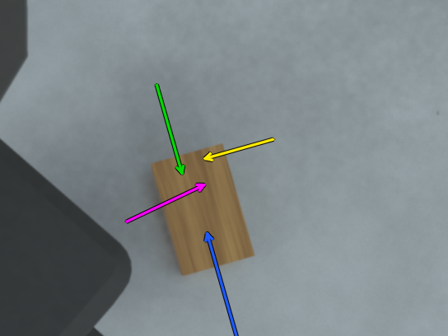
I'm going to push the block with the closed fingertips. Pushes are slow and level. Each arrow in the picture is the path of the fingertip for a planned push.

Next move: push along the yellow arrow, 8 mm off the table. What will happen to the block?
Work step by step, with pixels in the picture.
The push goes from [273, 139] to [204, 158].
In the picture, it goes mostly left.
The center of mass is at [200, 211].
The push's line passes above the center of mass.
Pushing left, above the center of mass, turns it counterclockwise.
Answer: It slides, and turns counterclockwise by about 20° (seen from above).
